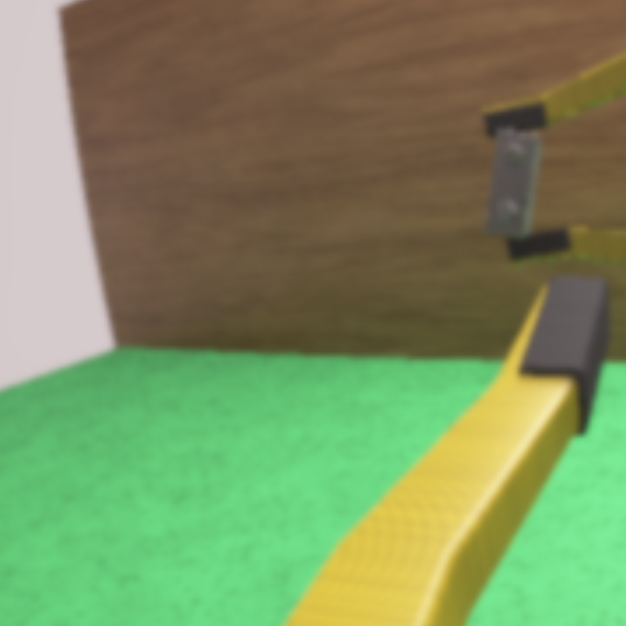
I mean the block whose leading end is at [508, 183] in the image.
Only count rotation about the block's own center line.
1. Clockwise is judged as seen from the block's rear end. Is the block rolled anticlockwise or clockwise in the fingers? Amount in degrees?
18.8° anticlockwise
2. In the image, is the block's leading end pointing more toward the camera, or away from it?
toward
